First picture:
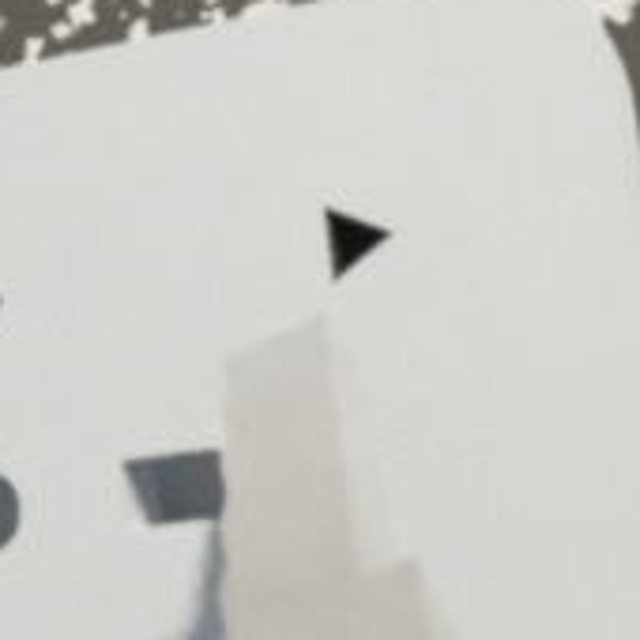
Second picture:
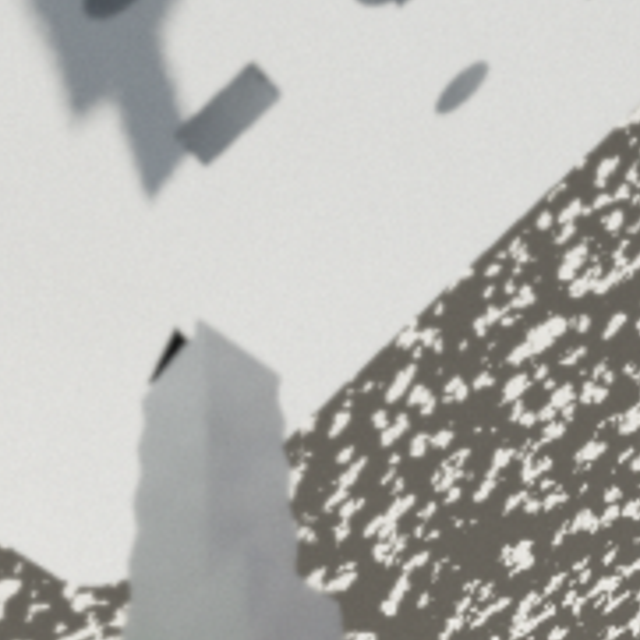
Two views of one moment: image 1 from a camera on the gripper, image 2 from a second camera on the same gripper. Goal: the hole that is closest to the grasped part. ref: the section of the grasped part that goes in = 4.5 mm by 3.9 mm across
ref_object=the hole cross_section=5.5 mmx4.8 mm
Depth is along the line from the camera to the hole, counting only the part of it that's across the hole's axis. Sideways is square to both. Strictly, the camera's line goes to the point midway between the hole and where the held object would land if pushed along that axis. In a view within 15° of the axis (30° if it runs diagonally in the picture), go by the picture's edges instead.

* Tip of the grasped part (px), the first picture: (291, 333)
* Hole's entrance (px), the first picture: (350, 240)
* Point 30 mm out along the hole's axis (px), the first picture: (207, 172)
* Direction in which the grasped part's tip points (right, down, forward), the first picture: [0.00, -0.29, 0.96]
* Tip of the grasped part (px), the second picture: (210, 344)
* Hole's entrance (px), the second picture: (177, 356)
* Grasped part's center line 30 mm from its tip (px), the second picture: (212, 576)
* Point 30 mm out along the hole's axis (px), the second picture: (399, 630)
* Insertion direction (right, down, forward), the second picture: [-0.50, -0.50, 0.71]
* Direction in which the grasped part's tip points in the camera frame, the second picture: [0.00, -0.29, 0.96]
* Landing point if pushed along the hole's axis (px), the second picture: (163, 289)
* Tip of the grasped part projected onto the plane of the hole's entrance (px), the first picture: (321, 341)
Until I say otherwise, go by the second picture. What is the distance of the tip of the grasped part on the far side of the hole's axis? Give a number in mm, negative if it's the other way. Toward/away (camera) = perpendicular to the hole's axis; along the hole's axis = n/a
-7
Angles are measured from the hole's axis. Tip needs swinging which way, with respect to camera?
Toward the camera.
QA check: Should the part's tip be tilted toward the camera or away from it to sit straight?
The tip should be tilted 31.0° toward the camera.
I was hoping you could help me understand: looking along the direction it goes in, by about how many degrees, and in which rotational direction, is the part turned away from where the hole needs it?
15.2° counterclockwise
